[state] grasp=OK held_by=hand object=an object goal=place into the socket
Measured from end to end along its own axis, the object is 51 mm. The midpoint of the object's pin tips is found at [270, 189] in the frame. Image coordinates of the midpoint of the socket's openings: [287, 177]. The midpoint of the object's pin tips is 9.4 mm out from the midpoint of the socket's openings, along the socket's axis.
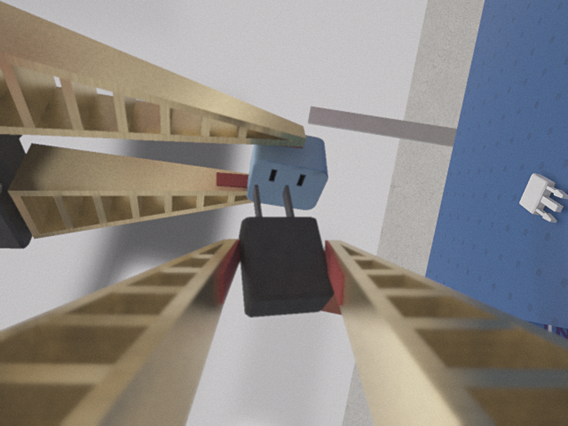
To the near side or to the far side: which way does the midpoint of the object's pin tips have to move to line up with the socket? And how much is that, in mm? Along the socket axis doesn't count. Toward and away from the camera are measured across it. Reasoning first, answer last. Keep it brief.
Tip at [270, 189], socket at [287, 177]
Gap along the axis ≈ 9.4 mm
Pushed straight in, it lands at [271, 173]
Its miss has a component of 4.2 px to the near side
Scale that way ≈ 1.66 px/mm
Offset = 4.2 / 1.66 = 2.5 mm
Answer: far side, 2.5 mm

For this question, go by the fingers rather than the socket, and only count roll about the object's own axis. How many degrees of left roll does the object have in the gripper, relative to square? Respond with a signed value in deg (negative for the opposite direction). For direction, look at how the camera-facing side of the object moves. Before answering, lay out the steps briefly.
Across its tip, its midline runs from [253, 188] to [286, 189]
Square in the fingers, that would run from [253, 190] to [287, 187]
So it's rolled about 11° right
Answer: -11

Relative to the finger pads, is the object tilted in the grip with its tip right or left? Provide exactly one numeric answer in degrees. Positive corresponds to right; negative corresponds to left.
-9

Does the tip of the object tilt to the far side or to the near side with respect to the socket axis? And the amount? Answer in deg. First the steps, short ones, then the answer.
If it were straight, the object would be seen about 46° from end-on
It's seen about 52° from end-on
Its back end leans 52 - 46 = 6° to the far side, so its tip points to the near side
Answer: near side, 6°

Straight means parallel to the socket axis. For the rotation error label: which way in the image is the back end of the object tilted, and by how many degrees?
Right, 9°

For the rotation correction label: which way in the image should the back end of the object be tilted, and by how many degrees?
Left, 9°

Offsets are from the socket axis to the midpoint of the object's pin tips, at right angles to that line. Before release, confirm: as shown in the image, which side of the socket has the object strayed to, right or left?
Left

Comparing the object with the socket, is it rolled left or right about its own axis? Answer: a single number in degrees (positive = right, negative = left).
-2

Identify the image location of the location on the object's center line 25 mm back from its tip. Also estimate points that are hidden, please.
[278, 240]

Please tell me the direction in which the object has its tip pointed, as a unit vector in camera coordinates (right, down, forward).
[-0.15, -0.82, 0.56]

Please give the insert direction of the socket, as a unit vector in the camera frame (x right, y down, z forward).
[0.01, -0.77, 0.64]

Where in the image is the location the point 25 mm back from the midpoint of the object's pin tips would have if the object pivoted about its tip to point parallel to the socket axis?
[268, 238]
